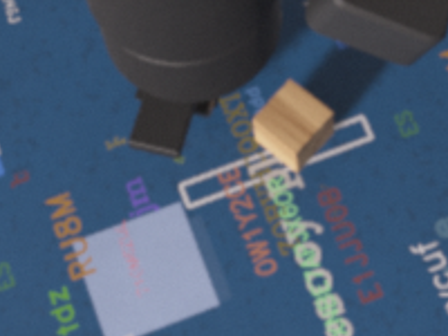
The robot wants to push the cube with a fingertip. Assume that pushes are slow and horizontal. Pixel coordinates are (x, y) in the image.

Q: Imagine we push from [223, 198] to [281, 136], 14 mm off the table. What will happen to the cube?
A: It slides along with almost no turn.
